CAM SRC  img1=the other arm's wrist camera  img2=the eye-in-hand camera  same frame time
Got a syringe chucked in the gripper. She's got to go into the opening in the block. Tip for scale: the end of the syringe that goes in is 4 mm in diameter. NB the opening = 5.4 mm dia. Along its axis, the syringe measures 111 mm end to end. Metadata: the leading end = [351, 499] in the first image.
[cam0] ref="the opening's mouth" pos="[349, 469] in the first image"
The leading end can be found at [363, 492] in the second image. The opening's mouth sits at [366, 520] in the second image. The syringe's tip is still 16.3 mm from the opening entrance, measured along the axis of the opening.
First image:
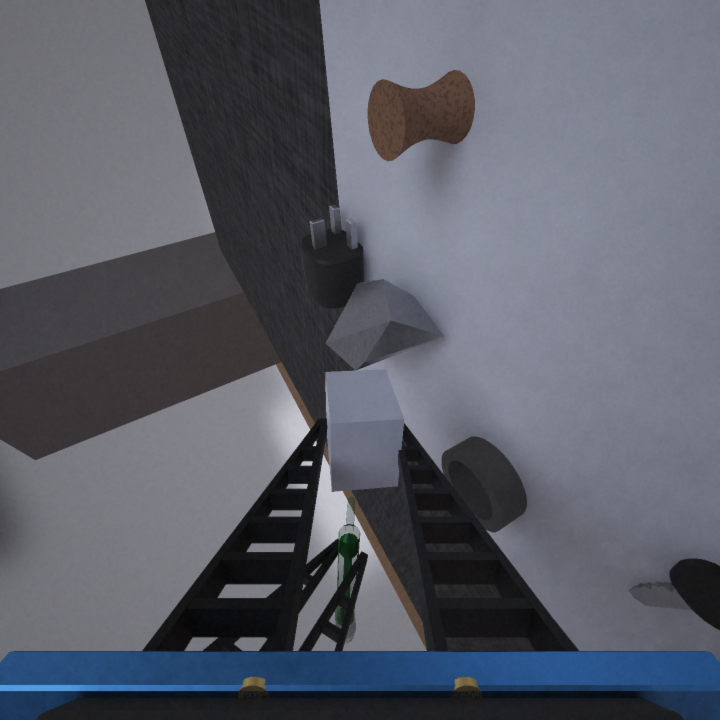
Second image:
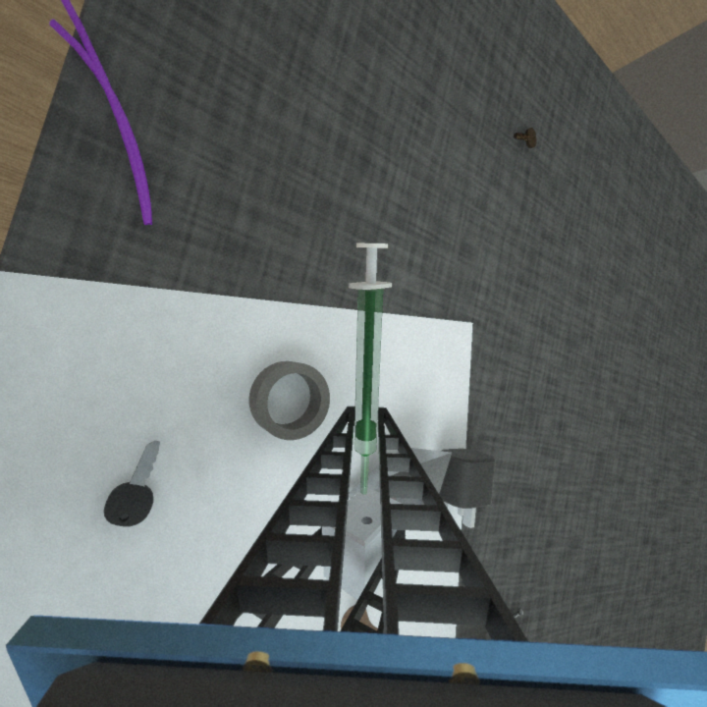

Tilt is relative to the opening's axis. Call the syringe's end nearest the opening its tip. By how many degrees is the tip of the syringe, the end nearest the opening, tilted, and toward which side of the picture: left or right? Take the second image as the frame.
2° to the left
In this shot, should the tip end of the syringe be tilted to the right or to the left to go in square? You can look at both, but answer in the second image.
It should be tilted to the right.
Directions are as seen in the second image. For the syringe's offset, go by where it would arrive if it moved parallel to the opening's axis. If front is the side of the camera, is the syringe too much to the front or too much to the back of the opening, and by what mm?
Too much to the front, 1 mm.
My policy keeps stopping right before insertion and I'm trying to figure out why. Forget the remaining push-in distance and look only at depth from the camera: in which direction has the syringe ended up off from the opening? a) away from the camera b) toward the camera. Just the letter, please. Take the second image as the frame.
b
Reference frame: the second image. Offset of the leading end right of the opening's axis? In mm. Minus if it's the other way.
-2
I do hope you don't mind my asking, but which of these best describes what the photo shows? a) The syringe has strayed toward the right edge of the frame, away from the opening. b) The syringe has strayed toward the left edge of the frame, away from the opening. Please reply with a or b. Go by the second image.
b
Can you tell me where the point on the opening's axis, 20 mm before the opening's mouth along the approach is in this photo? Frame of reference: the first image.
[349, 502]
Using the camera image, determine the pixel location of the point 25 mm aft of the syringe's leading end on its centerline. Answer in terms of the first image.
[349, 536]
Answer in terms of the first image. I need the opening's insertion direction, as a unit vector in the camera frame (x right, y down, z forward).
[0.02, -0.88, -0.48]
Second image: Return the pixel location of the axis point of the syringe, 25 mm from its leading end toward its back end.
[365, 444]
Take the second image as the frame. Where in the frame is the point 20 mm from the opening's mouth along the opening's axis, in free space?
[367, 484]
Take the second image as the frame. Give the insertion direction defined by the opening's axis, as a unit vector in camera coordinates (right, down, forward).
[0.01, 0.96, 0.27]
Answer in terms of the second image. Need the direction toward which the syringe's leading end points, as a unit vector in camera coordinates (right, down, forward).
[-0.02, 0.96, 0.27]
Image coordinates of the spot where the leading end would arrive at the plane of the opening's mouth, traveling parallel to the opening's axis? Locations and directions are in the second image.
[363, 521]
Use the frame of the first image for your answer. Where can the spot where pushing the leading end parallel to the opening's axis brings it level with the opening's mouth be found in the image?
[351, 471]
